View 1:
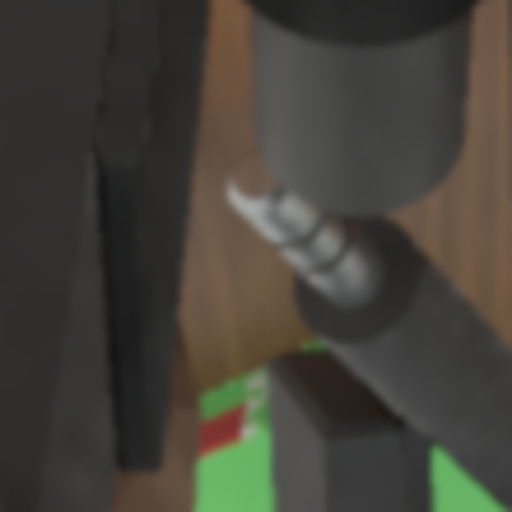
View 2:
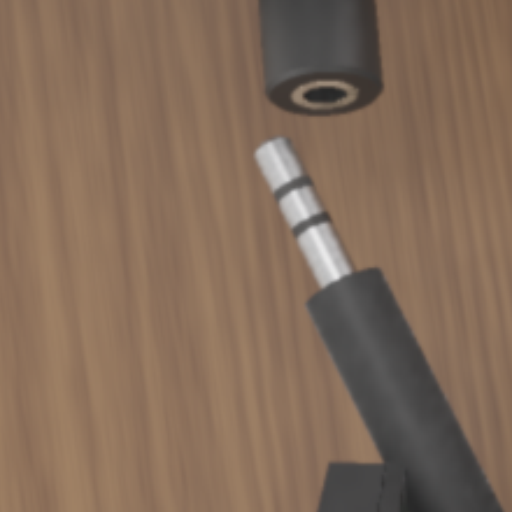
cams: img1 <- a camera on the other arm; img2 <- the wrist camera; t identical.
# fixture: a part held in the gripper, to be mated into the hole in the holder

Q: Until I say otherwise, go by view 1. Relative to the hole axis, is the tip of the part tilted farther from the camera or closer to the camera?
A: closer
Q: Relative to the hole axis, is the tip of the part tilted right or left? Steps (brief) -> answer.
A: Tip at (256, 175)
30 mm back along its center line: (451, 375)
If it were straight, that would be at (269, 457)
The difference has a component of 183.9 px right
At about 17.52 px/mm, that's 183.9 / 17.52 = 10.5 mm
Its tail end leans asin(10.5 / 30) = 20° that way, so its tip points left
Answer: left
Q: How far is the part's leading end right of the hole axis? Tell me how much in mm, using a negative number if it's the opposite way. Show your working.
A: Tip at (256, 175), hole at (360, 125)
Gap along the axis ≈ 3.7 mm
Pushed straight in, it lands at (254, 134)
Its miss has a component of 106.0 px left
Scale that way ≈ 21.05 px/mm
Offset = 106.0 / 21.05 = 5.0 mm
Answer: -5.0
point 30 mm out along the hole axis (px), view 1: (358, 418)
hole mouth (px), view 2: (324, 94)
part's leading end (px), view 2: (270, 143)
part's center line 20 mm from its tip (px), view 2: (374, 350)
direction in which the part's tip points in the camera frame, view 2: [-0.45, -0.89, 0.09]
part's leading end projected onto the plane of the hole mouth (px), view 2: (267, 102)
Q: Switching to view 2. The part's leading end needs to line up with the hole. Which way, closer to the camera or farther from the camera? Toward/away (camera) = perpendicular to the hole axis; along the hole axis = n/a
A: closer
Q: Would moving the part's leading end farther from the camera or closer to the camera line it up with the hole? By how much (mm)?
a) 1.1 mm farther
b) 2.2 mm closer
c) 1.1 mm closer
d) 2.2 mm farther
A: c
